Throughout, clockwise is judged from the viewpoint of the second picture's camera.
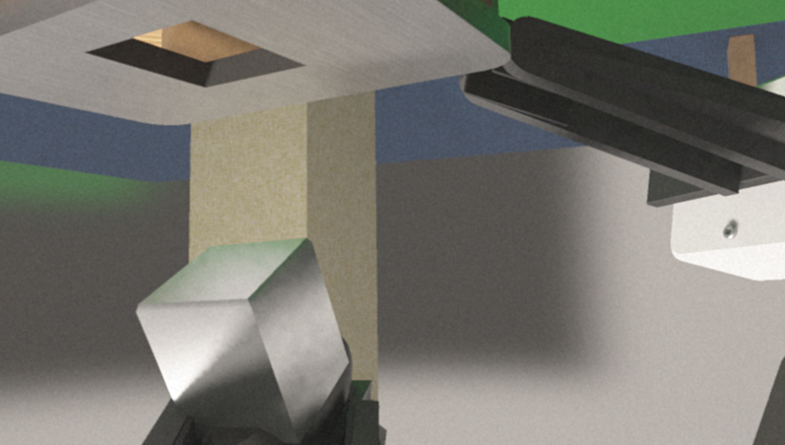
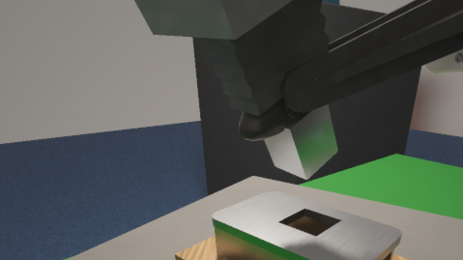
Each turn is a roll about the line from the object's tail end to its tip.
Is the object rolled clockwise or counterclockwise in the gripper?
Counterclockwise
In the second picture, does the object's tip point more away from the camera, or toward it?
Away
